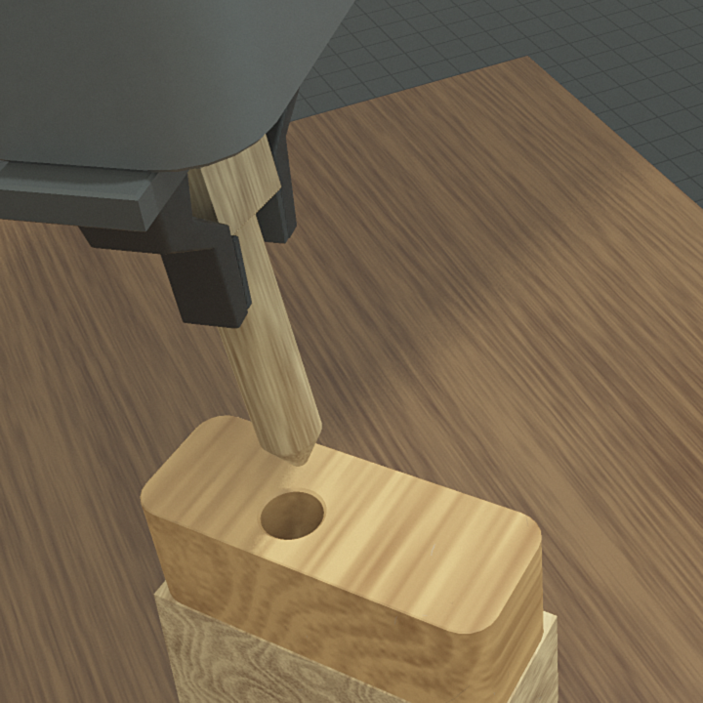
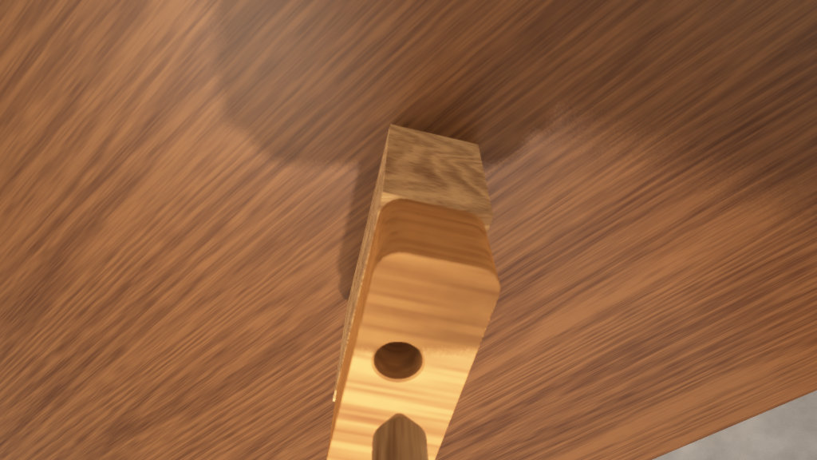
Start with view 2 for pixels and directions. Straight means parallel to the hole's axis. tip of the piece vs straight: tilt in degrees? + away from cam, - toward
+7°
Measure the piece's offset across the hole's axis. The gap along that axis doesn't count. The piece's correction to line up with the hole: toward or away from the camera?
Toward
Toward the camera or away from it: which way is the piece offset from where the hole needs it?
Away
